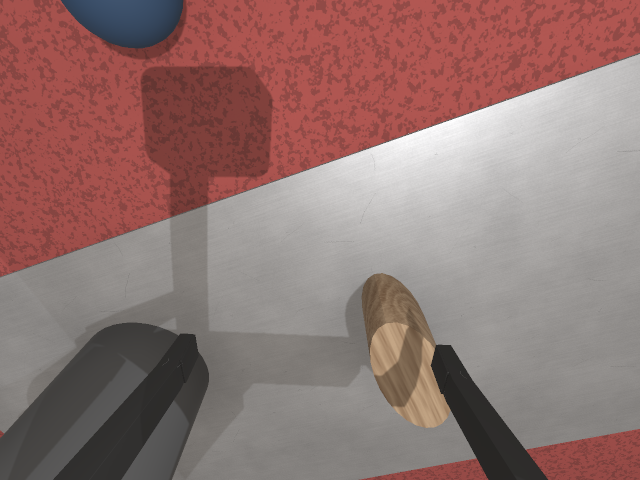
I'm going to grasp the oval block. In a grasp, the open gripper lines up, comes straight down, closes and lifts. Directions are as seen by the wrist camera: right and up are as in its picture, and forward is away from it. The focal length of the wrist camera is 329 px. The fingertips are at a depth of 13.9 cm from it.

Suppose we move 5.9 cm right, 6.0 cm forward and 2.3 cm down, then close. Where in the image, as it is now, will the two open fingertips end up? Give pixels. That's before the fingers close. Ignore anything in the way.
(331, 351) and (495, 359)

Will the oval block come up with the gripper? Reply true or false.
true

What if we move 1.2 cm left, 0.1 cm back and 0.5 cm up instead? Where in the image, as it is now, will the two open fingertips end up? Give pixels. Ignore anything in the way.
(166, 335) and (404, 345)

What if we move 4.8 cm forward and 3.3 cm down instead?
(228, 376) and (404, 383)

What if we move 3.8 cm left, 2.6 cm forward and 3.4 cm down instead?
(142, 394) and (340, 403)
